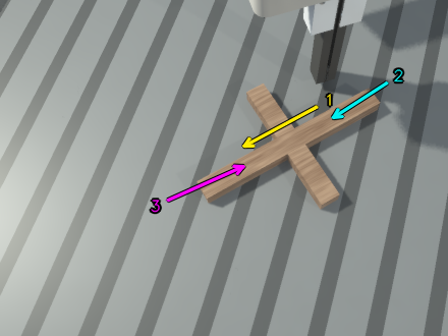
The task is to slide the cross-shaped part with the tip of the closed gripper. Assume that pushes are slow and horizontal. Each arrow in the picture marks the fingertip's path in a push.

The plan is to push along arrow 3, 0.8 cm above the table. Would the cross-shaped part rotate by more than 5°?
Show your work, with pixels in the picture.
The push goes from (168, 200) to (243, 166).
In the picture, it goes mostly right.
The center of mass is at (290, 144).
The push's line passes through the center of mass.
Pushing right, through the center of mass, slides it with almost no turn.
Answer: No
